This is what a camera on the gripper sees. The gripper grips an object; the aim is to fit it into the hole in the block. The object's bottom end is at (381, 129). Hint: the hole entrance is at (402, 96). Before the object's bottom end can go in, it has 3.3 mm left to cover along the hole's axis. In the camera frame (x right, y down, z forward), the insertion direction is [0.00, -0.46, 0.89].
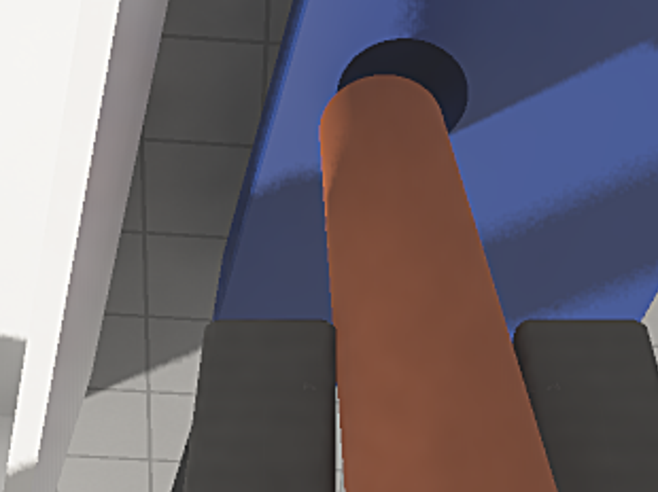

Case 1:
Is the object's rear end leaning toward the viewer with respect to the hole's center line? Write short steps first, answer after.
Tip at (381, 129)
30 mm back along its center line: (421, 345)
If it were straight, that would be at (395, 358)
The difference has a component of 10.4 px toward the viewer
At about 9.89 px/mm, that's 10.4 / 9.89 = 1.1 mm
Its rear end leans asin(1.1 / 30) = 2° that way, so its tip points away from the viewer
Answer: Yes
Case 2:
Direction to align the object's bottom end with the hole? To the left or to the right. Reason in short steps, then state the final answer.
Tip at (381, 129), hole at (402, 96)
Gap along the axis ≈ 3.3 mm
Pushed straight in, it lands at (380, 112)
Its miss has a component of 23.3 px to the left
Scale that way ≈ 9.55 px/mm
Offset = 23.3 / 9.55 = 2.4 mm
Answer: Right
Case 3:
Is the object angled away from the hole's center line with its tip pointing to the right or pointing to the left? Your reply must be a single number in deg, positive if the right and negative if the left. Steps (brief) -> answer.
Tip at (381, 129)
30 mm back along its center line: (421, 345)
If it were straight, that would be at (395, 358)
The difference has a component of 26.6 px to the right
At about 13.65 px/mm, that's 26.6 / 13.65 = 1.9 mm
Its rear end leans asin(1.9 / 30) = 4° that way, so its tip points to the left
Answer: -4
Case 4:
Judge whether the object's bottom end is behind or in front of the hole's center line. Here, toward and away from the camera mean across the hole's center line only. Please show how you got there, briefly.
Tip at (381, 129), hole at (402, 96)
Gap along the axis ≈ 3.3 mm
Pushed straight in, it lands at (380, 112)
Its miss has a component of 14.1 px away from the viewer
Scale that way ≈ 8.07 px/mm
Offset = 14.1 / 8.07 = 1.7 mm
Answer: Behind
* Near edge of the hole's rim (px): (398, 38)
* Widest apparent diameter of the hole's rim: 132 px
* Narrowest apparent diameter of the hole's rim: 111 px
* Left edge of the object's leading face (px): (319, 136)
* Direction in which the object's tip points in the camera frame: [-0.06, -0.42, 0.91]
